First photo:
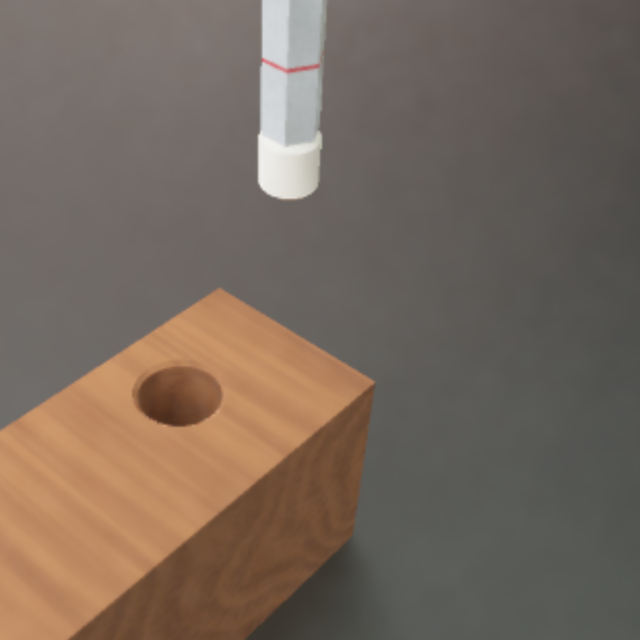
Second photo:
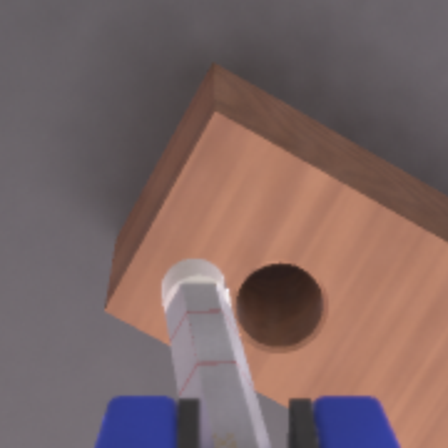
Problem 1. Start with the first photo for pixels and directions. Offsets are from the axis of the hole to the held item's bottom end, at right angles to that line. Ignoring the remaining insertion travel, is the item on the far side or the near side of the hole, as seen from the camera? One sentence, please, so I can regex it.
It is on the far side.

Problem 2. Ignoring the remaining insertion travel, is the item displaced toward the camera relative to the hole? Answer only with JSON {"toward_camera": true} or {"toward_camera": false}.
{"toward_camera": false}

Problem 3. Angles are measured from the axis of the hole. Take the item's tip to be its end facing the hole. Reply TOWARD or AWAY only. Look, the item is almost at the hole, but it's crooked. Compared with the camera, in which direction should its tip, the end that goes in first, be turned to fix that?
TOWARD

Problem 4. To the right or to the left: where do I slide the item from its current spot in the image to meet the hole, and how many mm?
To the left, 14 mm

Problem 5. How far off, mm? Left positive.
-14 mm

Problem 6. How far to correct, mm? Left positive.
14 mm
